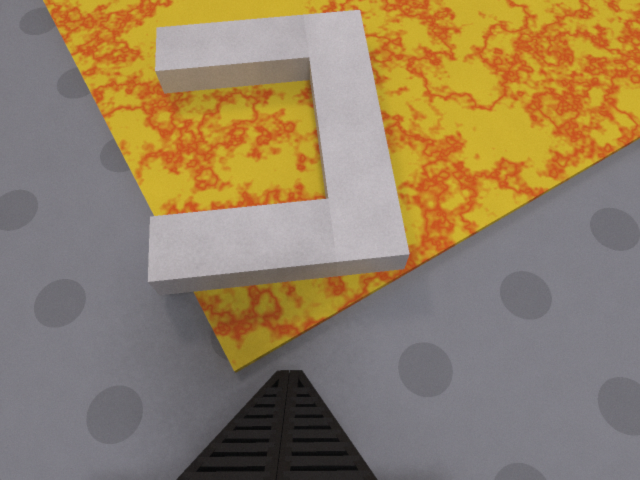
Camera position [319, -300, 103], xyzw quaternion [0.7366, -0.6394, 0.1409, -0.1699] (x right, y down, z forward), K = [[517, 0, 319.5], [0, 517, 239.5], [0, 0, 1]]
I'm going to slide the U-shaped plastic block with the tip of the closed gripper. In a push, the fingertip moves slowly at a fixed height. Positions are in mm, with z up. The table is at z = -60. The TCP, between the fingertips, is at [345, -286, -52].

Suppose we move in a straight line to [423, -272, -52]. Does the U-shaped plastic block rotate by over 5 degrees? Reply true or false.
false
